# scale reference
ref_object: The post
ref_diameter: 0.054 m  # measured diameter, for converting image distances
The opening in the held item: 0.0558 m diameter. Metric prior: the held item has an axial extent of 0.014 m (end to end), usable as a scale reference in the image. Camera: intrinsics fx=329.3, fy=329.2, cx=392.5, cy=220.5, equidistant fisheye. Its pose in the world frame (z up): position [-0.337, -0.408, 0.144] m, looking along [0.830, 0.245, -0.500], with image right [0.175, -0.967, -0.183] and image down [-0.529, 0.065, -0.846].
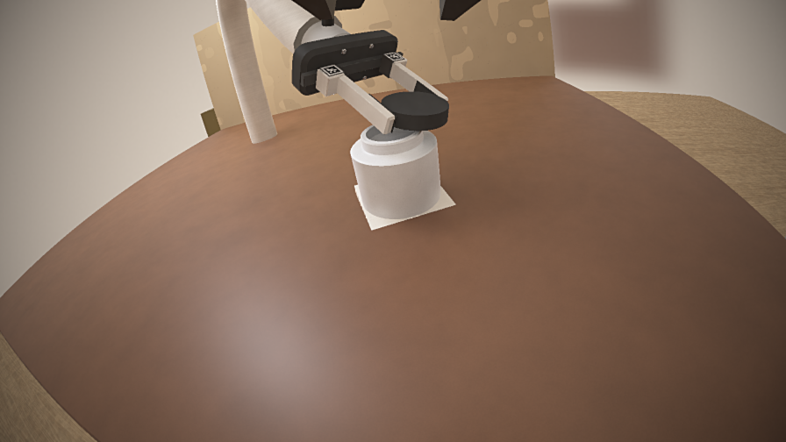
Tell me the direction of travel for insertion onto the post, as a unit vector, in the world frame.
[0.13, 0.06, -0.99]
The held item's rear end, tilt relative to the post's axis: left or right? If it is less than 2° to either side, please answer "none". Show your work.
Leading end at x=414, y=116
10 mm back along its center line: x=414, y=106
If it were straight, that would be at x=413, y=106
The difference has a component of 1.8 px right
At about 1.15 px/mm, that's 1.8 / 1.15 = 1.6 mm
Its rear end leans asin(1.6 / 10) = 9° that way, so its leading end points left
Final answer: right
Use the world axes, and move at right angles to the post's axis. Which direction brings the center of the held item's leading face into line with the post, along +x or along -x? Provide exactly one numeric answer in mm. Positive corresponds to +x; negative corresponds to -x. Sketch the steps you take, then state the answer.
Move right ≈ -22.0 mm, along [0.18, -0.98, -0.04]
Move farther from the camera ≈ -12.3 mm, along [0.97, 0.18, 0.14]
x: -22.0 × 0.18 + -12.3 × 0.97 = -15.9 mm
Final answer: -15.9
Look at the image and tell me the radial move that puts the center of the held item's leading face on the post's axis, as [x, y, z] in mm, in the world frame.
[-16.0, 19.4, -0.9]
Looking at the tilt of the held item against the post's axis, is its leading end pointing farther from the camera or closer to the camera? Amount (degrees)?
farther, 3°
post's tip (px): x=390, y=130
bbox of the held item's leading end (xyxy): [381, 104, 447, 131]
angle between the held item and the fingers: 72°
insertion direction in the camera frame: [0.14, 0.77, 0.62]
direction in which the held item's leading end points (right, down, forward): [-0.01, 0.75, 0.66]
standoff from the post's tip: 4.9 mm
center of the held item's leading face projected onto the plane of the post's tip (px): x=415, y=121
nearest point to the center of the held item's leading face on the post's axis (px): x=390, y=125
